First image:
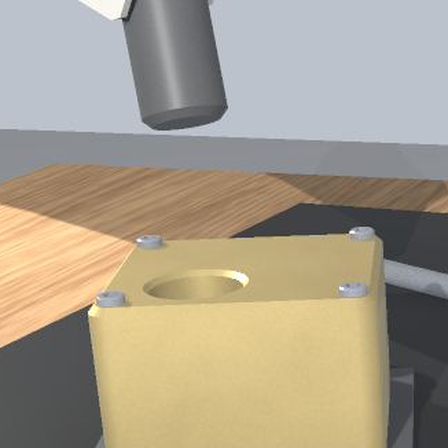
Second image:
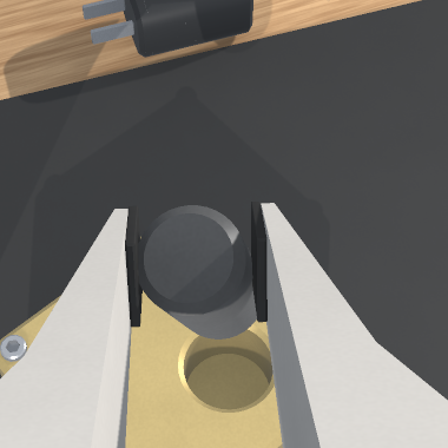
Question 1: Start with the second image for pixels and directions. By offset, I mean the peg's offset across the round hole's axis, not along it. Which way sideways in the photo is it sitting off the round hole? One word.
left

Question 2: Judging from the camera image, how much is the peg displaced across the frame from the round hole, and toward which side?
2.2 mm toward the left

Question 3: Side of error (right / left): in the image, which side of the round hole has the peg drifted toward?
Left

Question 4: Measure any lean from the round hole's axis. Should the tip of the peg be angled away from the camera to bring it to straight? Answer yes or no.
no

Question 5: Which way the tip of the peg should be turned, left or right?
It should be turned to the left.
